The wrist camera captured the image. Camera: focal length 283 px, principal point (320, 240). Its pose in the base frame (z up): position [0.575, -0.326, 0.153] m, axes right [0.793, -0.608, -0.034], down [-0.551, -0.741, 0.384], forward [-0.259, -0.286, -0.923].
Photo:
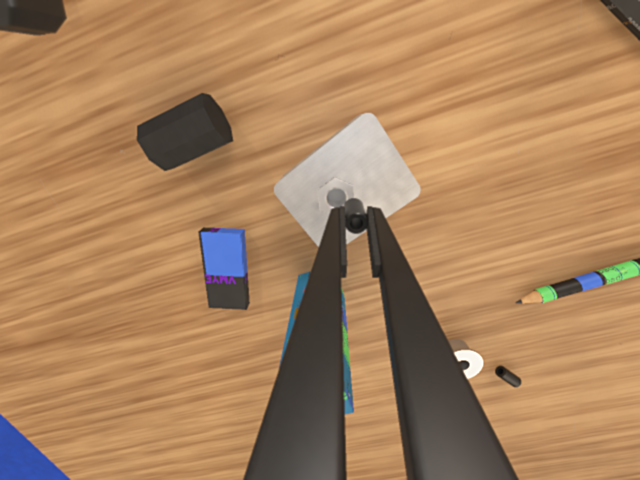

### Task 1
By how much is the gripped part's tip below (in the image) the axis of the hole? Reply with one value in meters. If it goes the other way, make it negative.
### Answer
-0.0008
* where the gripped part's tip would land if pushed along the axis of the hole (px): (350, 197)
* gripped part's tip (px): (353, 207)

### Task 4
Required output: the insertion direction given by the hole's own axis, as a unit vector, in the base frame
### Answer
[0.00, 0.00, -1.00]

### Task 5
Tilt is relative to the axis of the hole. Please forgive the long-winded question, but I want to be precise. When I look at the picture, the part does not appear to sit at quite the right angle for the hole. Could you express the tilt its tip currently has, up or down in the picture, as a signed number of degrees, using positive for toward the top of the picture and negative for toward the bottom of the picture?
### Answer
+5°
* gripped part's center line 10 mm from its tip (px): (355, 215)
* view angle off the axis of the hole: 14 degrees

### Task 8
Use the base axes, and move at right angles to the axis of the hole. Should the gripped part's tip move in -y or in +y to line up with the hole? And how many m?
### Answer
0.0040 m +y

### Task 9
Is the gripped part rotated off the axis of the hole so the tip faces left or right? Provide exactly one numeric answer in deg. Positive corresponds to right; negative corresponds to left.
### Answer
0

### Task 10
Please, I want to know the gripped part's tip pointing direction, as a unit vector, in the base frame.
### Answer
[0.05, 0.06, -1.00]
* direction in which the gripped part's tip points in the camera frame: [0.04, -0.46, 0.89]
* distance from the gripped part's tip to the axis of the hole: 0.0077 m
